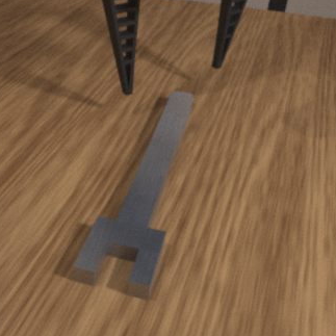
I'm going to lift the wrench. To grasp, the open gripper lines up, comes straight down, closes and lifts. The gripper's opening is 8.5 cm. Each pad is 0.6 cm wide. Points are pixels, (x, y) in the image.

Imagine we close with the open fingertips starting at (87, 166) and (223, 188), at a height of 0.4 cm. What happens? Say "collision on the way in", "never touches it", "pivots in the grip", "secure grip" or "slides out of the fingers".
secure grip
